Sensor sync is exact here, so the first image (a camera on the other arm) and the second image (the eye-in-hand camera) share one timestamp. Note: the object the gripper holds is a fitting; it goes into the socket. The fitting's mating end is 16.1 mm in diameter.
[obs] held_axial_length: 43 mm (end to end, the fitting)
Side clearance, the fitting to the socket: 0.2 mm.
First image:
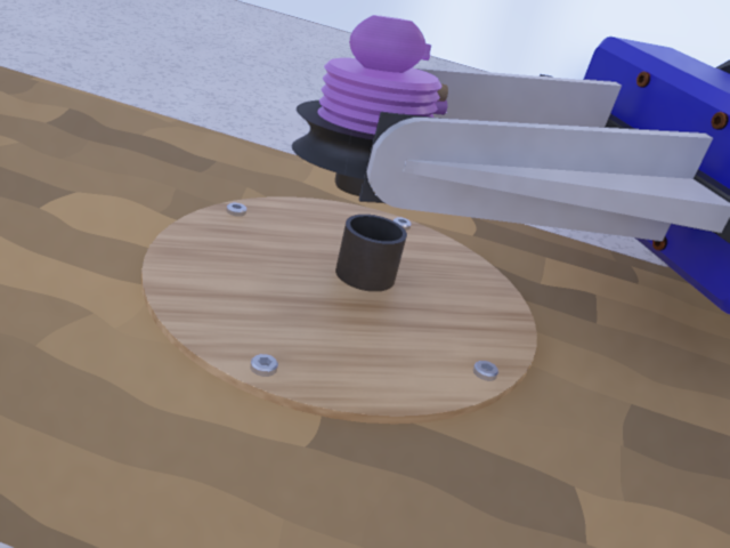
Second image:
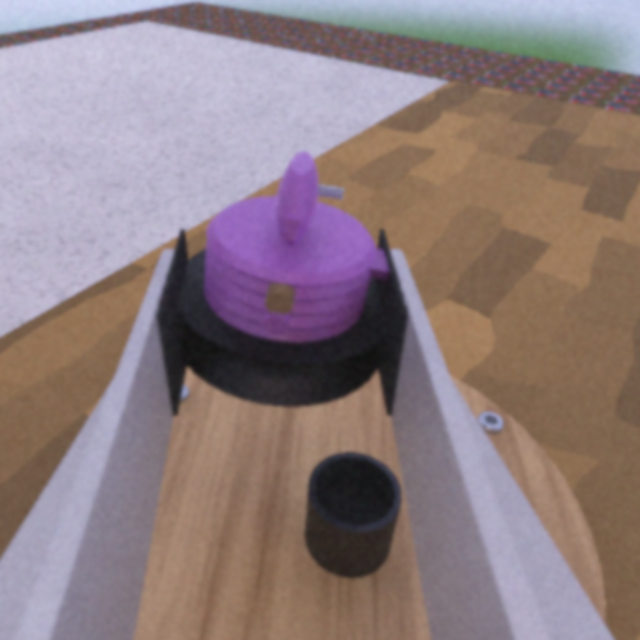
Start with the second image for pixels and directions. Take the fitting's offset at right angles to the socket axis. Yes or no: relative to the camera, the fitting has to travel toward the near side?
Yes
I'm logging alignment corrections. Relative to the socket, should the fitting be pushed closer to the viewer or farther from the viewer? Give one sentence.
It should be pushed closer to the viewer.
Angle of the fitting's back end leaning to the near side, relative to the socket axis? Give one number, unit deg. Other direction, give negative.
-1
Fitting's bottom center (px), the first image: (364, 188)
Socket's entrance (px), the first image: (376, 228)
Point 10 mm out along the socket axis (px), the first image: (383, 198)
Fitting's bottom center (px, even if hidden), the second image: (274, 364)
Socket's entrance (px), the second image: (354, 489)
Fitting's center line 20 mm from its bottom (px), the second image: (285, 283)
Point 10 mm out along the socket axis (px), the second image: (359, 457)
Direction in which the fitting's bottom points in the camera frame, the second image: [-0.11, 0.81, 0.57]
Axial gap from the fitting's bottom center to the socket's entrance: 20.6 mm
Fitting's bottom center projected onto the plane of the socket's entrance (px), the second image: (273, 433)
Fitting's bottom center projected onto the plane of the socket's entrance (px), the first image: (349, 255)
